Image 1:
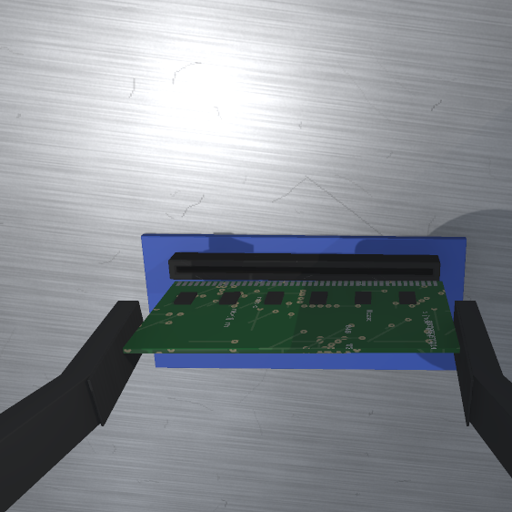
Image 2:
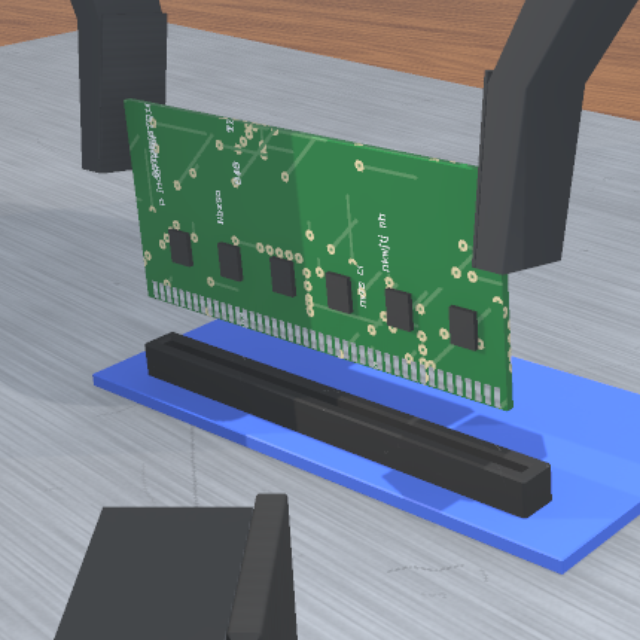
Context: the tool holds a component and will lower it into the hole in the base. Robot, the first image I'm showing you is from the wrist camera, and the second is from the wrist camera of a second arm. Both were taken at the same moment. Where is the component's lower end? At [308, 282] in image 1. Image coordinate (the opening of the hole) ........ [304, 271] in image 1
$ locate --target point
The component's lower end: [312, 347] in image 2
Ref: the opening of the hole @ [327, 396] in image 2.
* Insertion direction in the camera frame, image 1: [0.00, -0.27, 0.96]
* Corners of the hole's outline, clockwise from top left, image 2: [166, 343], [175, 339], [522, 461], [513, 467]
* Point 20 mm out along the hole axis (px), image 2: [318, 296]
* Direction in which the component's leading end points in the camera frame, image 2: [0.05, 0.94, 0.32]
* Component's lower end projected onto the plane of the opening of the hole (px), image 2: [316, 393]
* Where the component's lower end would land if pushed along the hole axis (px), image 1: [311, 271]
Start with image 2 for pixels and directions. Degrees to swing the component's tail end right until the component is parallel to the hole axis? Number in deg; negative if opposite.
0.0
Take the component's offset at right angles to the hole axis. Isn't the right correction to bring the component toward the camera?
Yes
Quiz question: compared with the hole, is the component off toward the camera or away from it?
Away from it
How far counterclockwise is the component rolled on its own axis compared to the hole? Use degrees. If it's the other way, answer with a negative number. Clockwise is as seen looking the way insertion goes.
0.7
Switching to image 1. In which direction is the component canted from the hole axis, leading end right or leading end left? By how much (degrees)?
0.0°
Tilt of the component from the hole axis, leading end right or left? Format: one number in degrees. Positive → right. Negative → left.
0.0
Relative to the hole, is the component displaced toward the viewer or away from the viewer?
Toward the viewer
